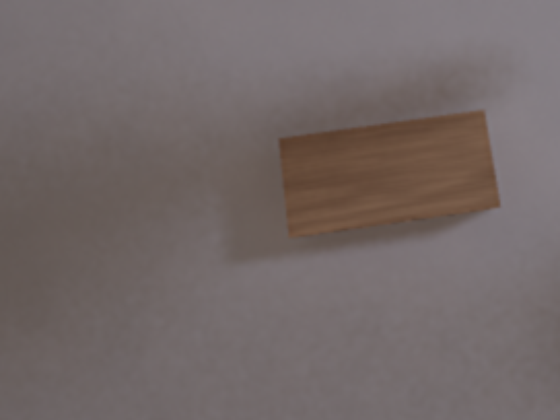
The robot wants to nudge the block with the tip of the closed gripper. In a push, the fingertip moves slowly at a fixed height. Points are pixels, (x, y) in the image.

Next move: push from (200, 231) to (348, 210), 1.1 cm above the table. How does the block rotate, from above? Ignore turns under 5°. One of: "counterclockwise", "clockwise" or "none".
counterclockwise
